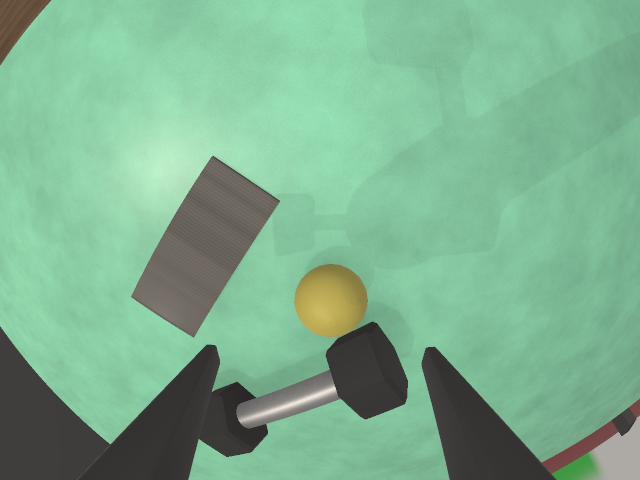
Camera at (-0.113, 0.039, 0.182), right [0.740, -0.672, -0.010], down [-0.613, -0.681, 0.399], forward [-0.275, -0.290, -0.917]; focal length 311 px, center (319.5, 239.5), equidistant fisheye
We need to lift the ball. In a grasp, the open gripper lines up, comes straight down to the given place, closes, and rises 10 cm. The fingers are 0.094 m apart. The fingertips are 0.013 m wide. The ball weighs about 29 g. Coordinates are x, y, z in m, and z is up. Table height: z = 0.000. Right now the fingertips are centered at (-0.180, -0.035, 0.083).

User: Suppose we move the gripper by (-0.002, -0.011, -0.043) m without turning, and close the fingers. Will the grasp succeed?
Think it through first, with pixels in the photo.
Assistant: Open fingertips: (251, 314) and (411, 315)
Their height above the table: 0.040 m
Way in: clear.
The fingers overlap it by 0.005 m from their tips.
They meet a corner or a slope.
That's too steep for friction to hold.
Answer: No

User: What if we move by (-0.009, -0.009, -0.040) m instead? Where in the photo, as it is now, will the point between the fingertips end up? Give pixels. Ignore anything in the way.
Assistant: (320, 324)

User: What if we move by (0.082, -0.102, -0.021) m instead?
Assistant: (527, 342)

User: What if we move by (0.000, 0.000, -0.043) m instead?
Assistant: (321, 303)

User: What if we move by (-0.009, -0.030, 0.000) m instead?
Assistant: (347, 396)

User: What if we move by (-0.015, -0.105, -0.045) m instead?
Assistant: (401, 394)

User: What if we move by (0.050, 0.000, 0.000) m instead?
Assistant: (416, 295)

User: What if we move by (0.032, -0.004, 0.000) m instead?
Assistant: (385, 325)

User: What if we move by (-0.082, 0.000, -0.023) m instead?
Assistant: (224, 388)
